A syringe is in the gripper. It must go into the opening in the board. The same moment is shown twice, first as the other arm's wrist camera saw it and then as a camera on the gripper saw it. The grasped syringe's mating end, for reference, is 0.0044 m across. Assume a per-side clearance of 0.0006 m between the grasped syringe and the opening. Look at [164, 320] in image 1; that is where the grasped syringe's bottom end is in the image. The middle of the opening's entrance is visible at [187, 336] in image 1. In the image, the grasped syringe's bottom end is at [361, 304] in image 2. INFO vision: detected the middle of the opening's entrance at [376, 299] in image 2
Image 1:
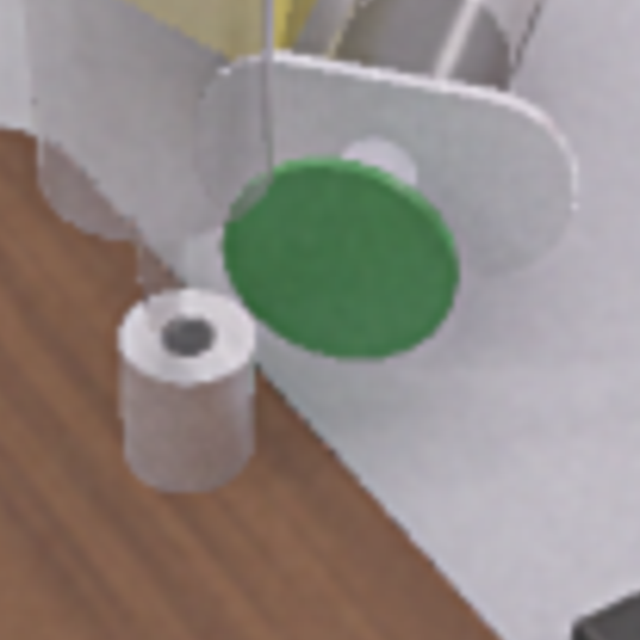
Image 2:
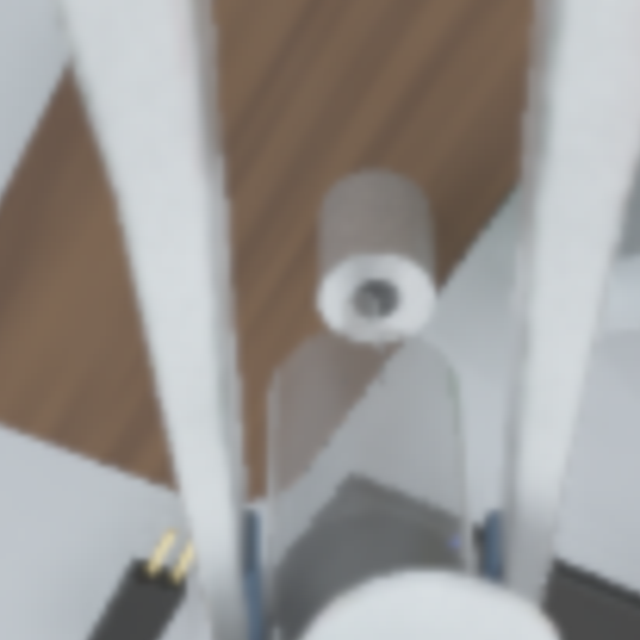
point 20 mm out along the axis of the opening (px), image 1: [188, 157]
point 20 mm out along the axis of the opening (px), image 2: [378, 427]
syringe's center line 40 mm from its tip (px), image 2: [370, 565]
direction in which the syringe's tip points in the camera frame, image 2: [-0.02, -0.75, 0.66]
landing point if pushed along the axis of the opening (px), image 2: [361, 288]
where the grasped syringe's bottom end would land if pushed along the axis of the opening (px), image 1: [164, 341]

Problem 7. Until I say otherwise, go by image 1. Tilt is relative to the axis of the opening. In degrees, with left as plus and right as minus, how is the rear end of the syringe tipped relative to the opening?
+2°

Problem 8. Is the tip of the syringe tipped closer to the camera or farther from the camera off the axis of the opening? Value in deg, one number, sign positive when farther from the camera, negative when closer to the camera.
-2

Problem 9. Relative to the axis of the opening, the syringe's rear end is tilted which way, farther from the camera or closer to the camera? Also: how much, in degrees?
farther, 2°
